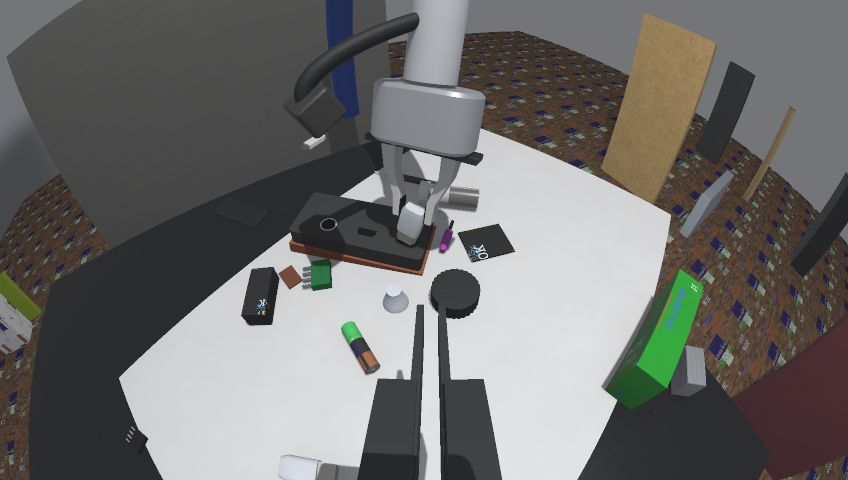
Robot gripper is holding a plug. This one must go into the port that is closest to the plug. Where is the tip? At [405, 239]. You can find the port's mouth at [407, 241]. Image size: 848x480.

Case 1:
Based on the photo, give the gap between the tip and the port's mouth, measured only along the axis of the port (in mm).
5.4 mm
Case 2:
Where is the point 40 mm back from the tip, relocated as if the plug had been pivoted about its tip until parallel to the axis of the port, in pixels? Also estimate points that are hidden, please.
[406, 210]
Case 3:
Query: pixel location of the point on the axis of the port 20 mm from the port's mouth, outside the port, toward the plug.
[407, 227]
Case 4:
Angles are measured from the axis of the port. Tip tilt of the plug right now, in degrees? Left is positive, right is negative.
+11°
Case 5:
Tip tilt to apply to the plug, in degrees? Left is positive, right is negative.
-11°
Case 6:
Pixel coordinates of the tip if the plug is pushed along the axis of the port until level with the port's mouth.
[405, 242]
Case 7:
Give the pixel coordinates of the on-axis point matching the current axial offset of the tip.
[407, 237]
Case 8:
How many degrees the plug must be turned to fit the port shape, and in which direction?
12° counterclockwise
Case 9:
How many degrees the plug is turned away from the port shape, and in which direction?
12° clockwise
